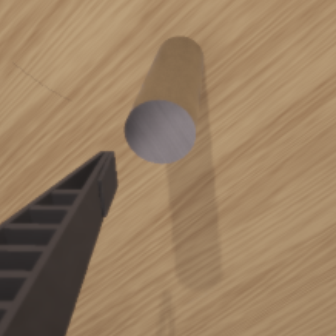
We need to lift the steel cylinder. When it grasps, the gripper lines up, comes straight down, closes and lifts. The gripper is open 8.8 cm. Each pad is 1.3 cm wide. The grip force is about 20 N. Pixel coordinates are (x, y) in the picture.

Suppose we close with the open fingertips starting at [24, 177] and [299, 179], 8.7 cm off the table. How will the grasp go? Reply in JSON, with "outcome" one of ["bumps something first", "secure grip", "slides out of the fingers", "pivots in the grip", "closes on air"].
{"outcome": "closes on air"}
